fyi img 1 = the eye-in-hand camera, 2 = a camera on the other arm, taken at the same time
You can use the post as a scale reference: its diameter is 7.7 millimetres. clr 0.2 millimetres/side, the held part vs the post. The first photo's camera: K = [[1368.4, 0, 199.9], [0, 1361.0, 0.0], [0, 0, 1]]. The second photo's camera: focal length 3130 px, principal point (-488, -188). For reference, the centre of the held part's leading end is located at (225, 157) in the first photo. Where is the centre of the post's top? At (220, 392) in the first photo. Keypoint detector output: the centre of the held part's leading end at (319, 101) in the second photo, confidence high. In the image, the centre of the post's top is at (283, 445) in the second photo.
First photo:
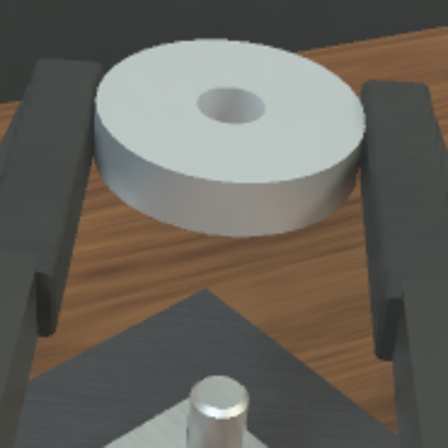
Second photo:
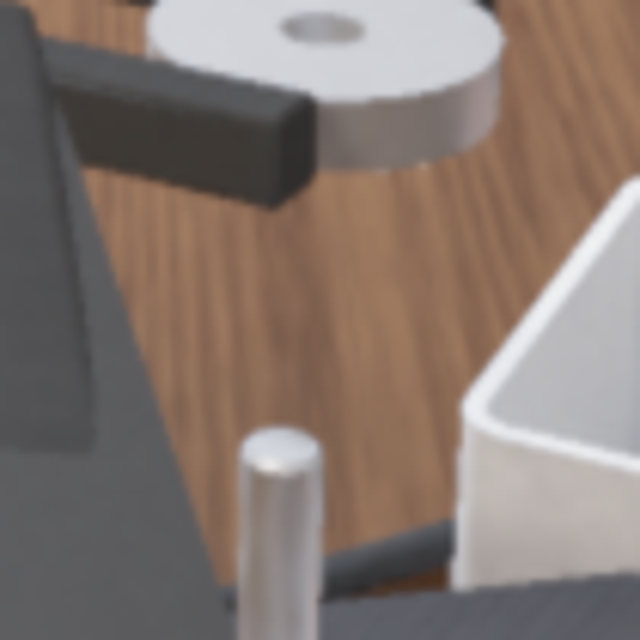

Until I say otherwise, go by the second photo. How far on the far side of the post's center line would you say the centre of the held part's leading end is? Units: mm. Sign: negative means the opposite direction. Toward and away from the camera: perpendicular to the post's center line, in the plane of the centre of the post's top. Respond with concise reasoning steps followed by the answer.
The second photo: bottom at (319, 101), post at (283, 445)
The first photo: bottom at (225, 157), post at (220, 392)
Let g be the gap along the axis, d the offset away from the second photo's camera, and s the offset to the right in the second photo
s ≈ 2.2 mm
In the second photo it looks 32.0 mm out along the axis: 0.87 g + 0.5 d = 32.0
In the first photo it looks -2.6 mm across the axis (right is positive): -0.89 d - 0.45 s = -2.6
Solving: g = 35.7 mm, d = 1.8 mm
Answer: +1.8
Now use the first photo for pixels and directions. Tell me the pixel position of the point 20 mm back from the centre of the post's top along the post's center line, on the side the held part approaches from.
(234, 271)
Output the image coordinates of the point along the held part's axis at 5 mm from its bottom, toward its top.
(229, 122)
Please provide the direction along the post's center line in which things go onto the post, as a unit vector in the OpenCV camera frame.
[-0.08, 0.89, 0.46]
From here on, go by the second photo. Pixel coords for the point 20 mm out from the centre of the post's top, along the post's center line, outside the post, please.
(290, 260)
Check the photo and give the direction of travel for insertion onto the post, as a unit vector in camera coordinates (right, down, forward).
[0.05, 0.95, 0.32]
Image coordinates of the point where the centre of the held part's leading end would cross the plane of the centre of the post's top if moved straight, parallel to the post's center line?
(306, 438)
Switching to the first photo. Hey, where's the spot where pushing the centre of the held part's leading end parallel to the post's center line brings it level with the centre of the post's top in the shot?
(201, 383)
